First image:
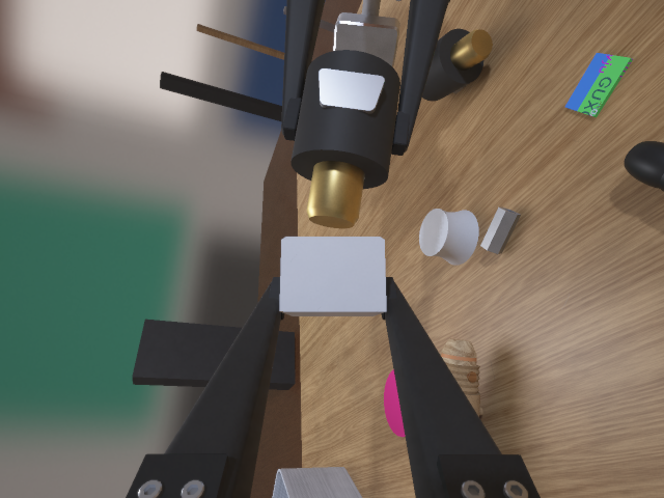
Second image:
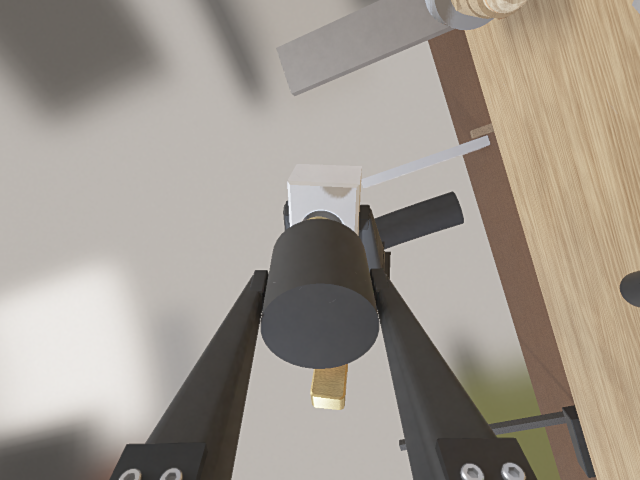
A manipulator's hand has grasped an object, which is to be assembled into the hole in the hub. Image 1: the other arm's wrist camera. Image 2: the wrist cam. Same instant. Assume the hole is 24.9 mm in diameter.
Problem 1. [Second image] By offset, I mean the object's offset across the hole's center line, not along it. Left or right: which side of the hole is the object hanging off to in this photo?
left

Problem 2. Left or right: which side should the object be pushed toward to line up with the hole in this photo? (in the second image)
right

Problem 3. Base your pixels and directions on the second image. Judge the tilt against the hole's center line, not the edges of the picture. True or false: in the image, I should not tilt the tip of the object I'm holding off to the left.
True

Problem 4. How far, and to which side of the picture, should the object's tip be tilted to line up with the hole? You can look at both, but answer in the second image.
9° to the right

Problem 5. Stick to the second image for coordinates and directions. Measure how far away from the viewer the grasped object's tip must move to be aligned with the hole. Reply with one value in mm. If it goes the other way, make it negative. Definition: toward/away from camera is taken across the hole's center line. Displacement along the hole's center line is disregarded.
5

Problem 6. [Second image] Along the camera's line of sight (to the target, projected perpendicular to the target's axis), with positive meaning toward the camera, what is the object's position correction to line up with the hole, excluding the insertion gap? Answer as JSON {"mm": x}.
{"mm": -5}
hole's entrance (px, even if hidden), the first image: (332, 246)
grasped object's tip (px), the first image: (331, 222)
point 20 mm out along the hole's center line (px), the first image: (332, 200)
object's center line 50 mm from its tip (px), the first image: (347, 118)
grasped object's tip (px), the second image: (318, 233)
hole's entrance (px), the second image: (322, 231)
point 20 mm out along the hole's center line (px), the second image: (317, 250)
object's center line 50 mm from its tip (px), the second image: (319, 296)
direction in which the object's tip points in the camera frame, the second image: [-0.01, -0.54, 0.84]
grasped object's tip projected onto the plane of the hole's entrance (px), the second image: (321, 222)
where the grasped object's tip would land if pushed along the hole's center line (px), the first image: (331, 248)

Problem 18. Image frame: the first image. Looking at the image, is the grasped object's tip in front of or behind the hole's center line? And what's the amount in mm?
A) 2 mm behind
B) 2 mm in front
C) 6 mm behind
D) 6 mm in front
C

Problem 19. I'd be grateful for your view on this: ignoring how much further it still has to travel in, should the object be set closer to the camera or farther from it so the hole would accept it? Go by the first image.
closer
